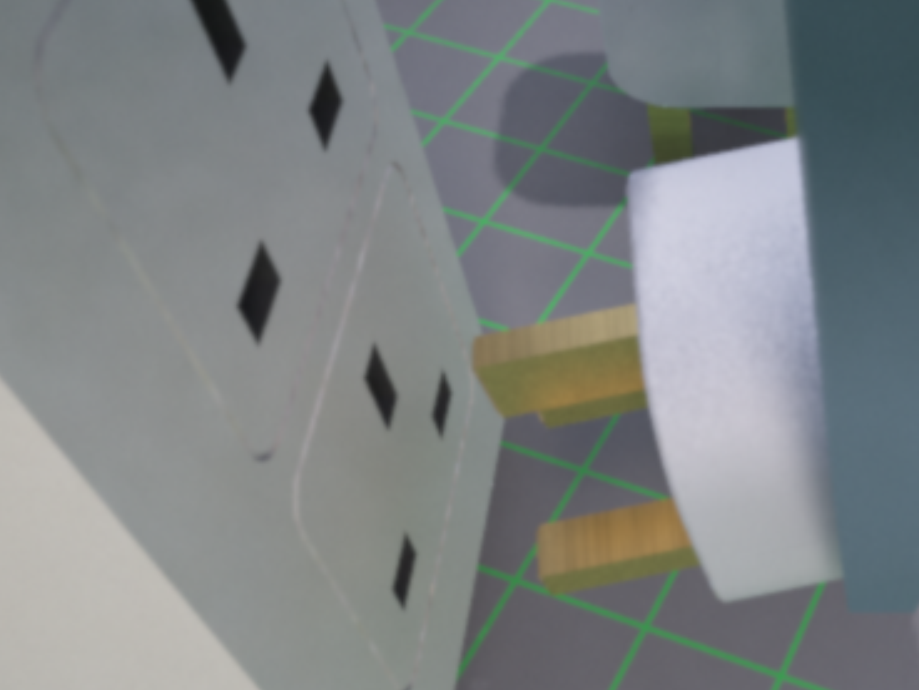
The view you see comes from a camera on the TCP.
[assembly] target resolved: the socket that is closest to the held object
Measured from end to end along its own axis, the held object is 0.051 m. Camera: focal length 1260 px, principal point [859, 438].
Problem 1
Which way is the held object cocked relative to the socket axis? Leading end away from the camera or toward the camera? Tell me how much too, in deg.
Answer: 1 degree away
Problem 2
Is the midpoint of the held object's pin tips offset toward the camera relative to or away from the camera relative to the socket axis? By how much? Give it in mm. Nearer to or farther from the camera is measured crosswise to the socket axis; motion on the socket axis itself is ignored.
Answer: 1.5 mm toward
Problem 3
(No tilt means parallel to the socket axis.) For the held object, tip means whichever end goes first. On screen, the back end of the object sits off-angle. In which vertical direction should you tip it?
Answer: Down
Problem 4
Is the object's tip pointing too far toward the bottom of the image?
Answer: Yes
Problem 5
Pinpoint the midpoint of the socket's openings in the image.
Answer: [401, 432]
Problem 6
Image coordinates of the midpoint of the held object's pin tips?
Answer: [510, 424]
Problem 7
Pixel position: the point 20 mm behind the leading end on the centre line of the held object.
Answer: [701, 384]
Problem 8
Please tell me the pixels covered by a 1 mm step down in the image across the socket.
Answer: 9.7
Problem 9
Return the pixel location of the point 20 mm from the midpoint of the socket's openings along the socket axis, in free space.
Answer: [596, 433]
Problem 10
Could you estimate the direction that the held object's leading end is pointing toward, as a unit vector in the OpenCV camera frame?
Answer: [-0.98, 0.20, -0.01]
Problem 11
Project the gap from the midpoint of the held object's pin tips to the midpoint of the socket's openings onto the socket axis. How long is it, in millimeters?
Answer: 11.5 mm
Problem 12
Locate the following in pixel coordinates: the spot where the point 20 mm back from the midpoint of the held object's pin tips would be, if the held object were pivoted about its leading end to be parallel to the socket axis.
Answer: [706, 425]
